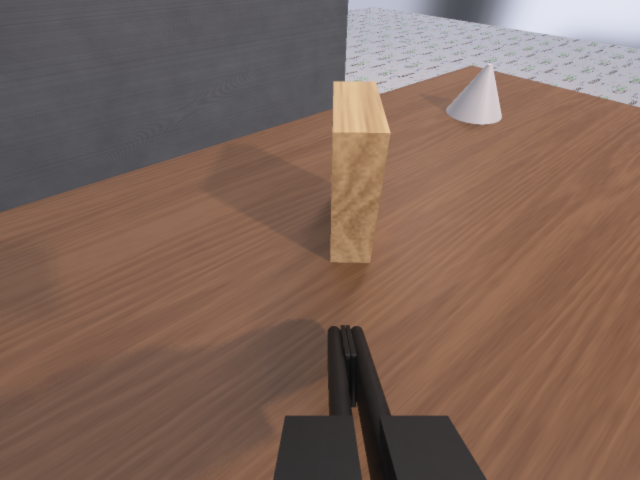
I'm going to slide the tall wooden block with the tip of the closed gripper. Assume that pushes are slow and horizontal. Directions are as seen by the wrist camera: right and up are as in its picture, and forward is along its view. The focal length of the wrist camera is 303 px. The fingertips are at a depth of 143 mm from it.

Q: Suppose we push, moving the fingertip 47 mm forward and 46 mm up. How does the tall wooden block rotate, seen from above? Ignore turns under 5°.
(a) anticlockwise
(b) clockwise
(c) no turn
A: c
